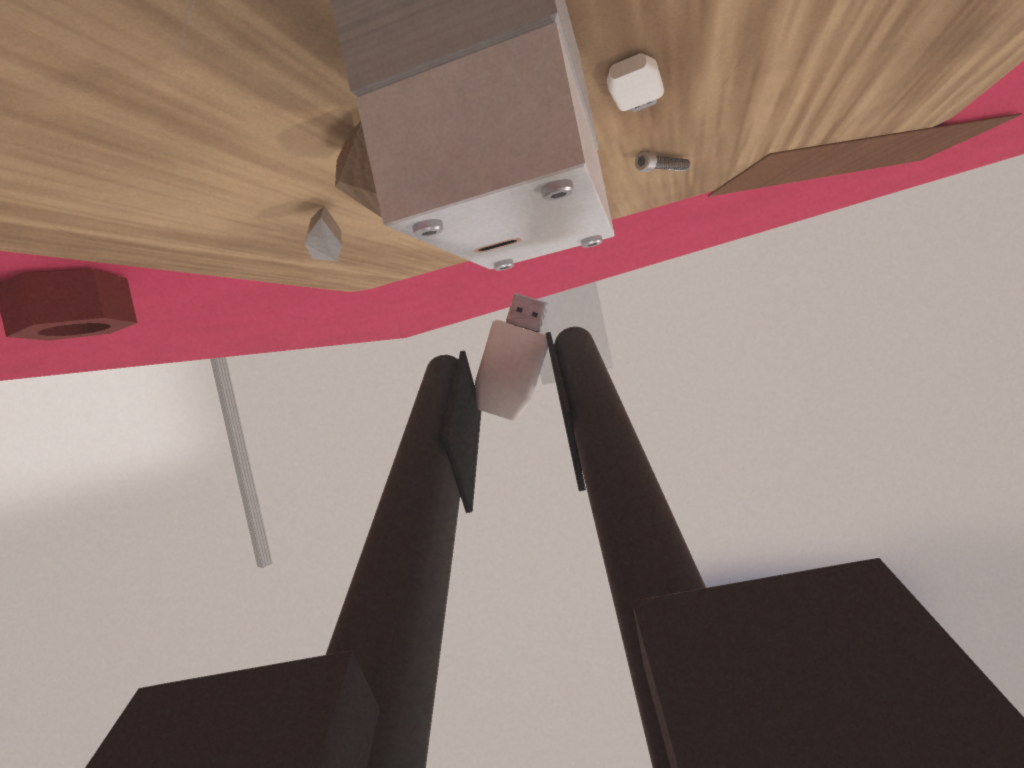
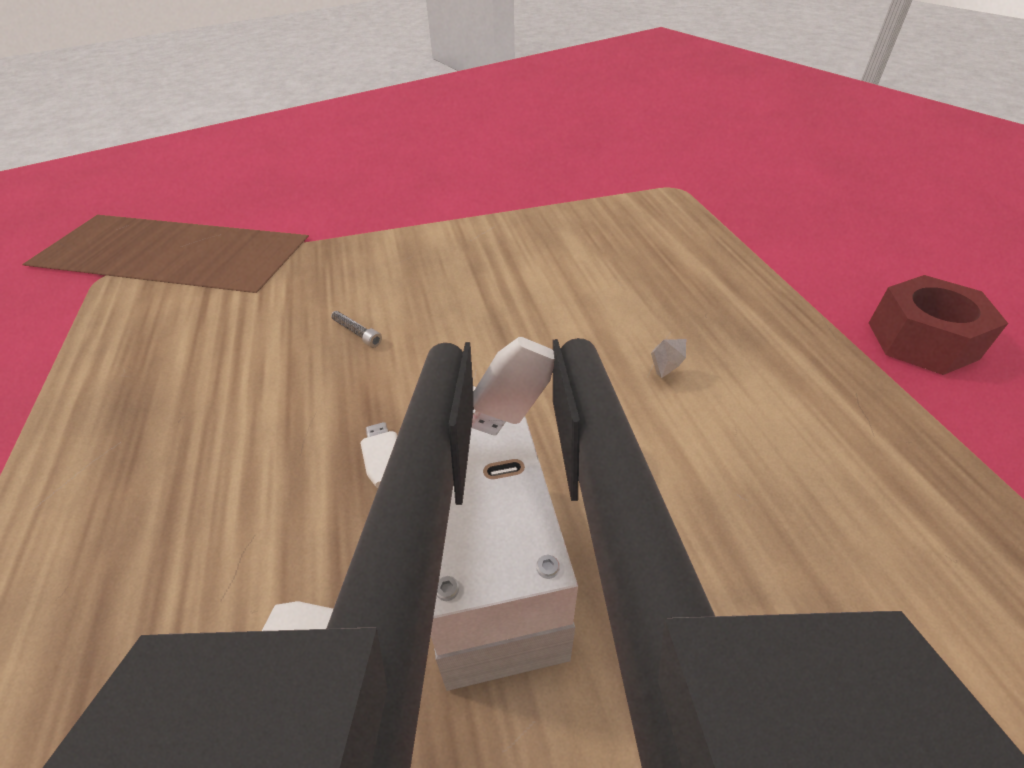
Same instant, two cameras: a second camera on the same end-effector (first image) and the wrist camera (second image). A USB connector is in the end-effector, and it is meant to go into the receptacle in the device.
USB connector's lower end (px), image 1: (531, 298)
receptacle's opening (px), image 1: (497, 245)
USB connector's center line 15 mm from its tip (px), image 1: (512, 360)
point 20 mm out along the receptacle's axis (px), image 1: (516, 334)
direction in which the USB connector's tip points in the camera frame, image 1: [0.29, -0.95, -0.15]
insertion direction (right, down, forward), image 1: [-0.21, -0.98, -0.03]
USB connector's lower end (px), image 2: (482, 428)
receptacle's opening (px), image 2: (503, 469)
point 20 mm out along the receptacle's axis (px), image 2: (501, 418)
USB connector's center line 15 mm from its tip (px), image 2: (509, 388)
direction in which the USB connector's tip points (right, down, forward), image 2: [-0.47, 0.69, 0.55]
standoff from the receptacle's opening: 13 mm
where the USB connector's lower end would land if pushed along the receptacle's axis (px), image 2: (485, 459)
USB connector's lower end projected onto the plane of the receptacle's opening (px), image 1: (520, 243)
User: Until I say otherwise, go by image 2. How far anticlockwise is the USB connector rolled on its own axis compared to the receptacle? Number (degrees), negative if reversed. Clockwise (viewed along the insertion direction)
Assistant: -11
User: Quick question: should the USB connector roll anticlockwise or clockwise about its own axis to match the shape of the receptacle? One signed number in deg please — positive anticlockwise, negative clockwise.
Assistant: +11
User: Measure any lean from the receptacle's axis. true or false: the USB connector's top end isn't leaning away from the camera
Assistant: false
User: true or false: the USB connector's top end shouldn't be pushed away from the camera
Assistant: true
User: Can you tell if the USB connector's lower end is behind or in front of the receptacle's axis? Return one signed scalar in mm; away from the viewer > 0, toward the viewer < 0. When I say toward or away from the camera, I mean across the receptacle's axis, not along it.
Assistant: +4
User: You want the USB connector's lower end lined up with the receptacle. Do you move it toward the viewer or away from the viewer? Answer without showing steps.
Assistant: toward
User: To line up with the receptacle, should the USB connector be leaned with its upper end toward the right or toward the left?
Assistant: Its upper end should be leaned toward the left.
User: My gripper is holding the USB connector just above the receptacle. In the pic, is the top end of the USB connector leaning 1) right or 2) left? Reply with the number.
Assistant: 1
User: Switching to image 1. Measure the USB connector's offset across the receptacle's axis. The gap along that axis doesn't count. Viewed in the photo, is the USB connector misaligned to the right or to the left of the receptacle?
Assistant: Right
